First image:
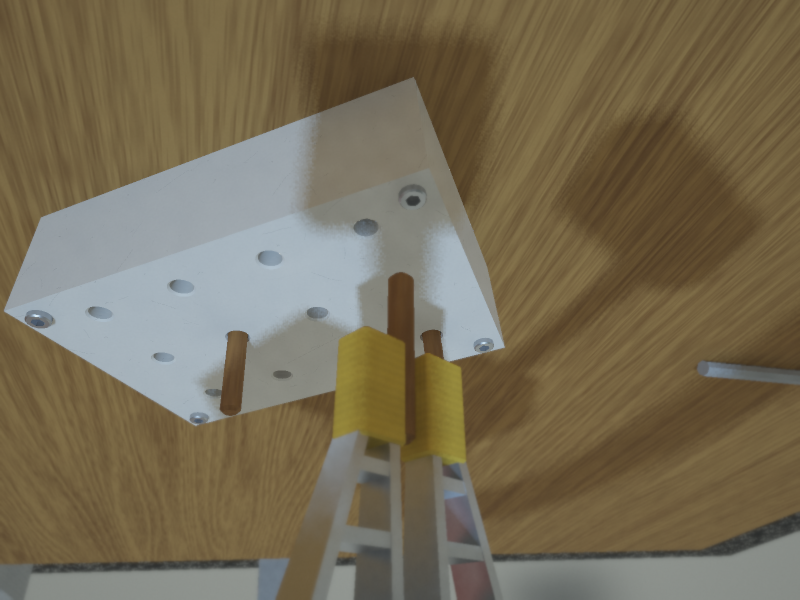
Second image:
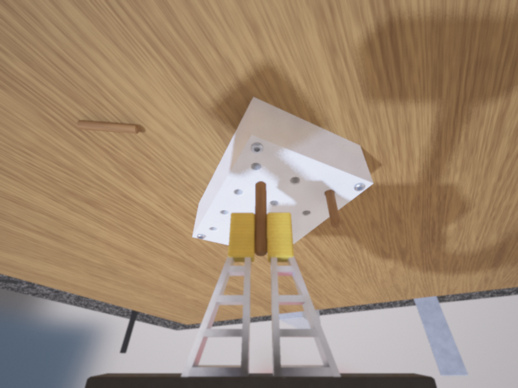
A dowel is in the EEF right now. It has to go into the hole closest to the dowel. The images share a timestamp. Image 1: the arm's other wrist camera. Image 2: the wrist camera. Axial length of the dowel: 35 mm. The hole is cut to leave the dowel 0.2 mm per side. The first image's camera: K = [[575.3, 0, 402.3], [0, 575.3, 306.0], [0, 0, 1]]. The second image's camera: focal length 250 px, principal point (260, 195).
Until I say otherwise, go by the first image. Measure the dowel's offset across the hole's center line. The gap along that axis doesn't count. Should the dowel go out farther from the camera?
Yes

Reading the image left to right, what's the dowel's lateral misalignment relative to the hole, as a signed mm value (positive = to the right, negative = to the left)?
+6.6 mm

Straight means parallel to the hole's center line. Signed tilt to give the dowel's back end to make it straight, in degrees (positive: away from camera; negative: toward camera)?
-6°

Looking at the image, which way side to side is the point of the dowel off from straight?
Right

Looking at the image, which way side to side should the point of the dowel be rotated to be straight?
Left

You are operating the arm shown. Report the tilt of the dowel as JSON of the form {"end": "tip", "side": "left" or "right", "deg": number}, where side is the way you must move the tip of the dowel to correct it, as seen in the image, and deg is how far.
{"end": "tip", "side": "left", "deg": 5}
